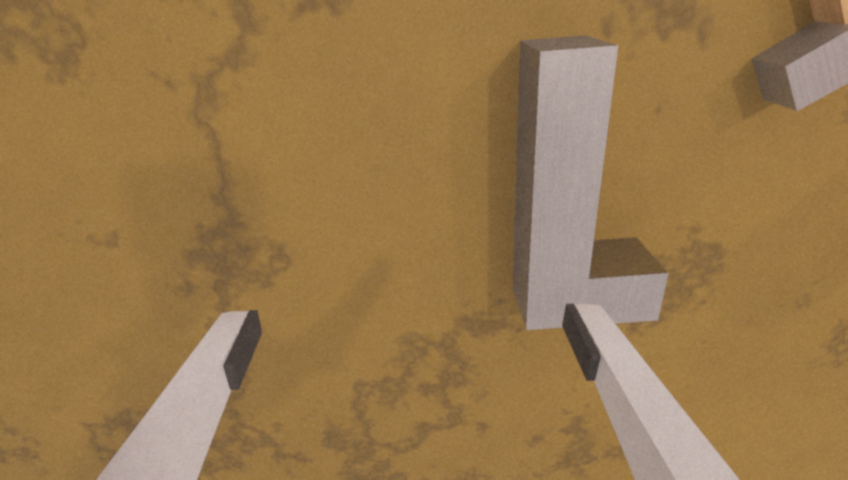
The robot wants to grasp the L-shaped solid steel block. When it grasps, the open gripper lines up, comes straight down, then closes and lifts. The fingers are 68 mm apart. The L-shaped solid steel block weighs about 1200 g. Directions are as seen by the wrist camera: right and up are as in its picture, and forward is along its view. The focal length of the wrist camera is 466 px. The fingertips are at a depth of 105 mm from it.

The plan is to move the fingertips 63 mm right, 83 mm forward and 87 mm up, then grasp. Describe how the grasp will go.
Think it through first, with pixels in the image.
Open fingertips: (489, 67) and (656, 65)
Their height above the table: 14 mm
Way in: clear.
The fingers overlap it by 20 mm from their tips.
Width at the pads: 27 mm
Once gripped, the pads press on it head-on.
Weight: about 1200 g
Center of mass: (567, 214), 67 mm horizontally from the middle of where it's gripped
That's more twist than the pads can resist.
Answer: It swings in the fingers, since they grip too far from its center of mass.
